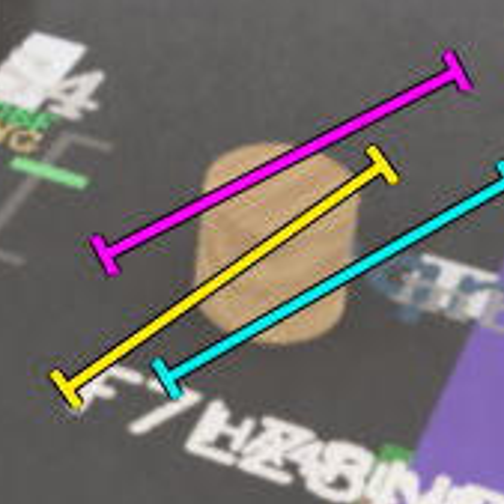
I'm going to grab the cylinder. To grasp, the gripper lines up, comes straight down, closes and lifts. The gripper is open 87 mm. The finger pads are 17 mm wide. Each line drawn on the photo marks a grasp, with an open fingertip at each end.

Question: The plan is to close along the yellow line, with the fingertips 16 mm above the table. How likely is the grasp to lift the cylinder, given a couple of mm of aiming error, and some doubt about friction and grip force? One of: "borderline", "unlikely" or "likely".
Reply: likely
